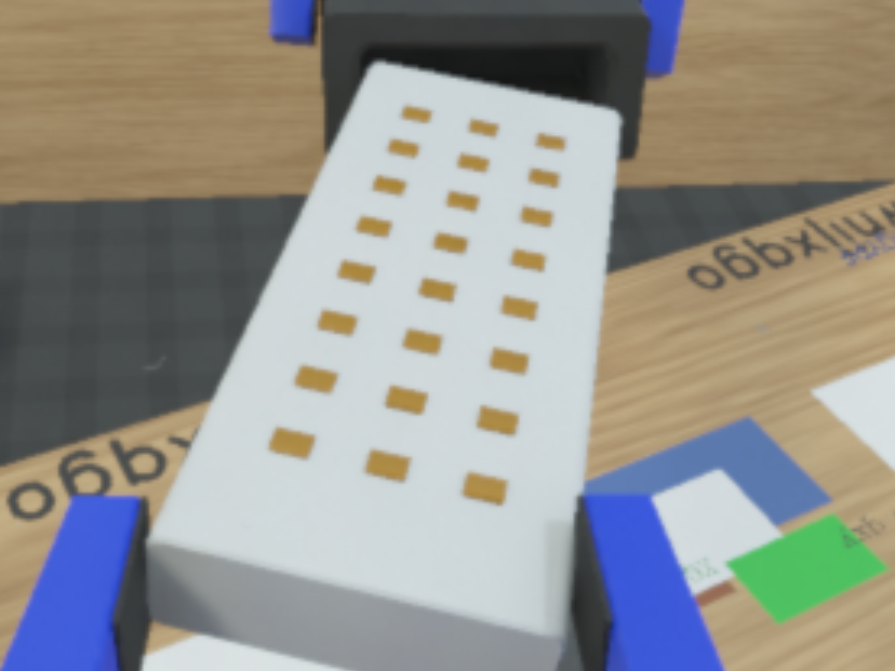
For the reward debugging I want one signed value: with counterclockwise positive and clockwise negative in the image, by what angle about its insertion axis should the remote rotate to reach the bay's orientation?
7°
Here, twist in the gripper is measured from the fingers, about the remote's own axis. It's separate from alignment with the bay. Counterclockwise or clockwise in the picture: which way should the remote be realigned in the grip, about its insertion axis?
counterclockwise
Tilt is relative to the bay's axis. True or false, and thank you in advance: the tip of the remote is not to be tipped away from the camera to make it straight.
False
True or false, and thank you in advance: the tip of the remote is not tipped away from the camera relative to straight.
True
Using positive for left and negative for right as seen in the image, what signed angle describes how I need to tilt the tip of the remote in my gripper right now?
13°
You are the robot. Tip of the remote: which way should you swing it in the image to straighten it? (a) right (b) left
b
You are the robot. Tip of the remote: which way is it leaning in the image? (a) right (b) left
a
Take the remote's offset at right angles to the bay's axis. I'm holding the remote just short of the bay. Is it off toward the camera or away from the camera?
It's off away from the camera.
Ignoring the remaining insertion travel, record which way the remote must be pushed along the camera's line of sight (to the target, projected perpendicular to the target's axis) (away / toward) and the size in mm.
Toward, 1.9 mm
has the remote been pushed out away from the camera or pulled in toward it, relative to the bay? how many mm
pushed out away from the camera, 1.9 mm
